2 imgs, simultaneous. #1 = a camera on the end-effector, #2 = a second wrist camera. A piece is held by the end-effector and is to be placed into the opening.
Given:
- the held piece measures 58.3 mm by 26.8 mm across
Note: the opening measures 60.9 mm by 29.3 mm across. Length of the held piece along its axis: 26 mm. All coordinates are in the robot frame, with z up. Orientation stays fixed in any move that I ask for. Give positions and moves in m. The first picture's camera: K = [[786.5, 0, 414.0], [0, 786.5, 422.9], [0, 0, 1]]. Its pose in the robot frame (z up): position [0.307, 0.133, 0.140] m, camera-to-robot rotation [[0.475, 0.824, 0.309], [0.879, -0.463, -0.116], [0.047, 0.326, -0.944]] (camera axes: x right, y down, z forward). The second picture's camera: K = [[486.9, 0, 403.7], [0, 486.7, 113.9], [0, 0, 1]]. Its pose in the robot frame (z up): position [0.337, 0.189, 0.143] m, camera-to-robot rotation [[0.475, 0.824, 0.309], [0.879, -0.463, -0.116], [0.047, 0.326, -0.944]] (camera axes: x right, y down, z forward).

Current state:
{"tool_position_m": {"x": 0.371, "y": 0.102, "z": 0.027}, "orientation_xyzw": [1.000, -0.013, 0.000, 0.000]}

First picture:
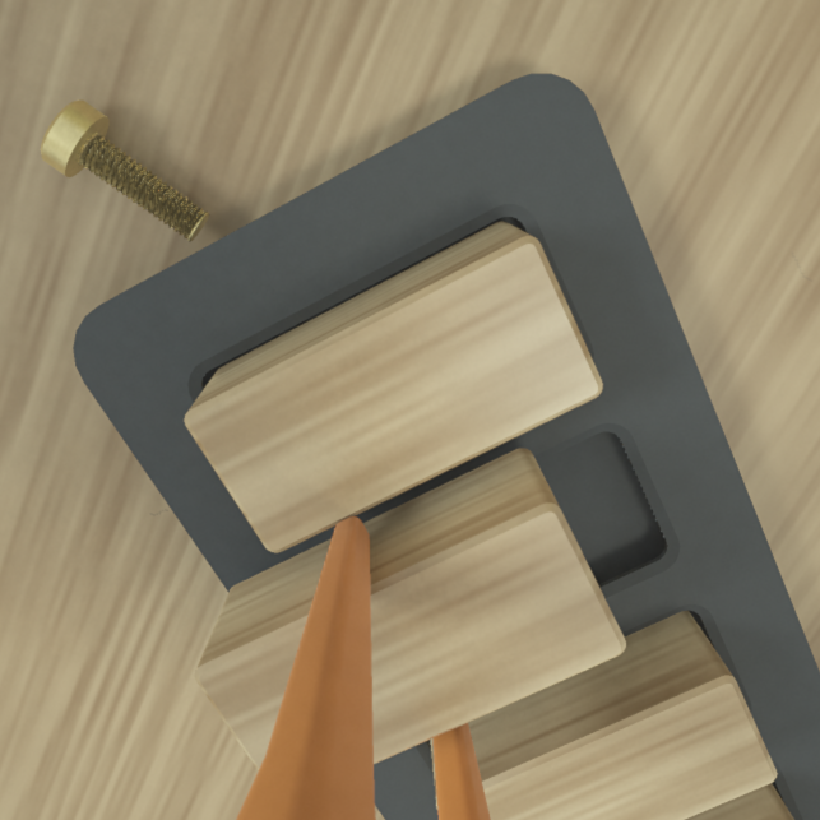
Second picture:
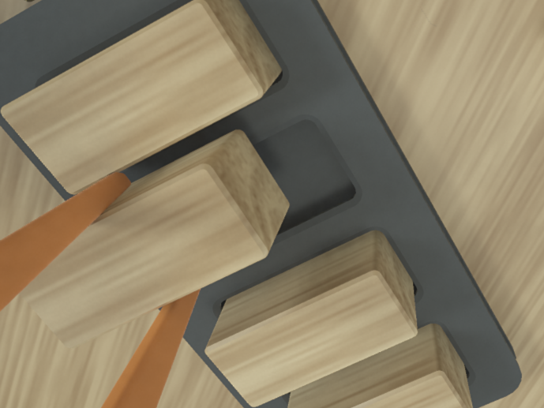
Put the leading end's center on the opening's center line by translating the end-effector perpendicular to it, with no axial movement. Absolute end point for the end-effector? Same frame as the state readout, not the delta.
{"x": 0.381, "y": 0.116, "z": 0.027}
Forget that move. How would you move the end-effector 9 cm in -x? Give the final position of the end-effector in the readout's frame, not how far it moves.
{"x": 0.281, "y": 0.102, "z": 0.027}
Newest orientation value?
[1.000, -0.013, 0.000, 0.000]
